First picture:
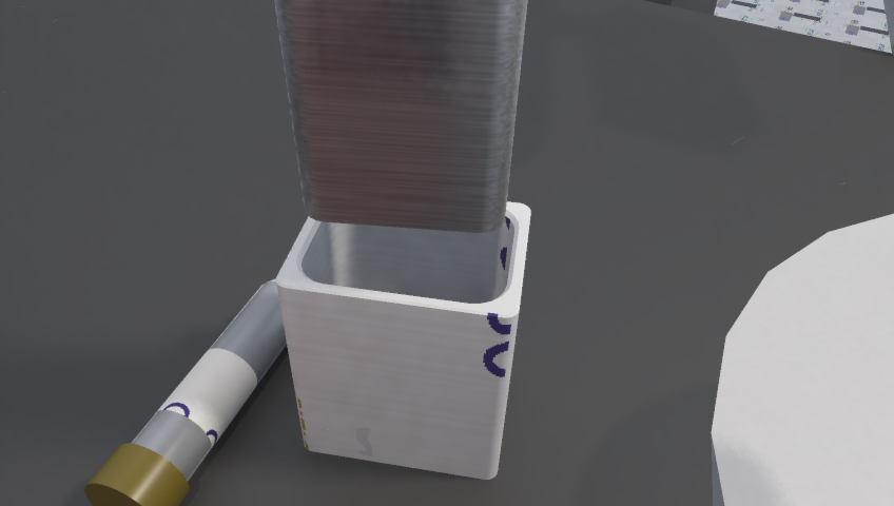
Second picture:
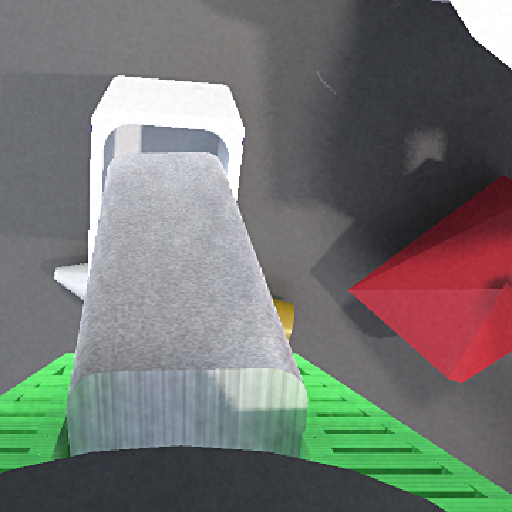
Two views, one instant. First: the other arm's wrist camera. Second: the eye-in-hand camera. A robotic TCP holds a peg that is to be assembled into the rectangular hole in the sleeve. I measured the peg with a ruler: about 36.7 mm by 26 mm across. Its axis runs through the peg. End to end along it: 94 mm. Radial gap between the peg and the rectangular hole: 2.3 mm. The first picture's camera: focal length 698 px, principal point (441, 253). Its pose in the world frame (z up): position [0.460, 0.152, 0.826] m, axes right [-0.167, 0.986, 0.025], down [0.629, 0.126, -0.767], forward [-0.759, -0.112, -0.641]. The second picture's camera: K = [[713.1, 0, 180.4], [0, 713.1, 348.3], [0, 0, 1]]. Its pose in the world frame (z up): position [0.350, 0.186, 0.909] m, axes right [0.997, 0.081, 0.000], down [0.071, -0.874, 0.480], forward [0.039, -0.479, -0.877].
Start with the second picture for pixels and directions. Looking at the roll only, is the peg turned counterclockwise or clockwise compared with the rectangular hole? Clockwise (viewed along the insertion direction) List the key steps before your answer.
Across its tip, its midline runs from (110, 232) to (221, 231)
Matched to the rectangular hole, that would run from (109, 228) to (221, 235)
So it's rolled about 5° counterclockwise
Final answer: counterclockwise
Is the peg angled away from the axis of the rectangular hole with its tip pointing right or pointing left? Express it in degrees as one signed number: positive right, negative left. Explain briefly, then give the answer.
Tip at (166, 232)
50 mm back along its center line: (173, 330)
If it were straight, that would be at (160, 330)
The difference has a component of 12.9 px right
At about 5.84 px/mm, that's 12.9 / 5.84 = 2.2 mm
Its rear end leans asin(2.2 / 50) = 3° that way, so its tip points left
Final answer: -3
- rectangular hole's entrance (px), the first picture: (411, 240)
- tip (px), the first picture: (410, 183)
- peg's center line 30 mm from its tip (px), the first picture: (407, 34)
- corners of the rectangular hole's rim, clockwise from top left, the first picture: (336, 188), (517, 209), (503, 304), (291, 276)
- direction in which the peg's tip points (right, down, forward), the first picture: [-0.02, 0.74, 0.67]
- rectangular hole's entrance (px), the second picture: (162, 211)
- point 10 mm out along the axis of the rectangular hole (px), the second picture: (161, 224)
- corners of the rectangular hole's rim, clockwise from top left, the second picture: (103, 122), (232, 132), (214, 290), (99, 282)
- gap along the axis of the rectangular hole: 15.0 mm
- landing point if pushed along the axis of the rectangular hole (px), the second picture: (167, 212)
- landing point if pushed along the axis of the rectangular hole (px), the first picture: (410, 244)
